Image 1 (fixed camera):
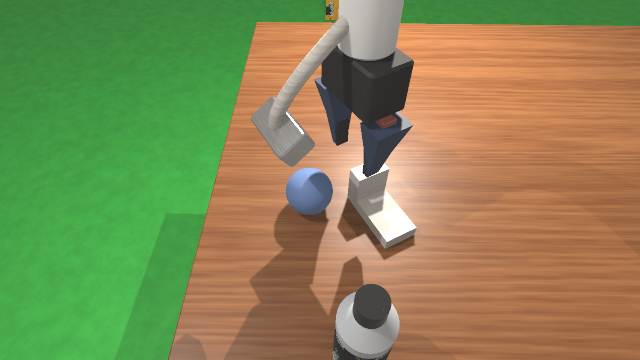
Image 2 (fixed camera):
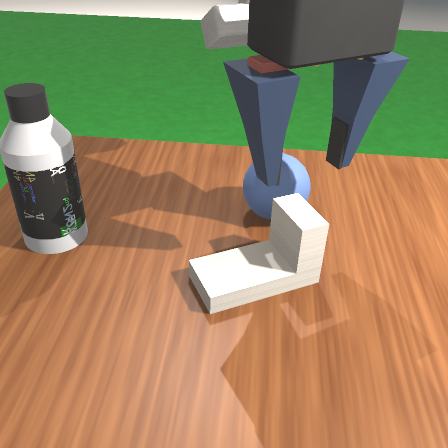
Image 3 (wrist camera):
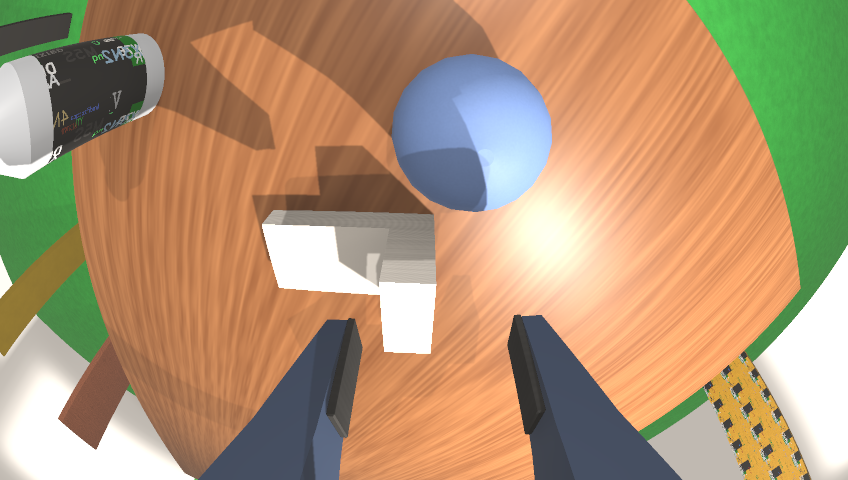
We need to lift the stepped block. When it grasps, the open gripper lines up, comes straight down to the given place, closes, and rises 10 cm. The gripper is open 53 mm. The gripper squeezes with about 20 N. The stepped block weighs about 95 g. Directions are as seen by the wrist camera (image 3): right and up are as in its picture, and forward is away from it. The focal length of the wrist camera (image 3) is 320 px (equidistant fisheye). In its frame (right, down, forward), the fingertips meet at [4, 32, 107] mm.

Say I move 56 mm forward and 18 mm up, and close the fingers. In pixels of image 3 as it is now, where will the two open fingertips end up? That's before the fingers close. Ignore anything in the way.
[379, 268] and [482, 266]

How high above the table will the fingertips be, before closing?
21 mm

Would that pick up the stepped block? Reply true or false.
true

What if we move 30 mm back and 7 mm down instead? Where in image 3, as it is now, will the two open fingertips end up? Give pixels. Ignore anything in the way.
[339, 386] and [536, 382]

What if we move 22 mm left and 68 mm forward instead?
[345, 297] and [439, 297]

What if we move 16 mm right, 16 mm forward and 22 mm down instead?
[407, 374] and [533, 367]
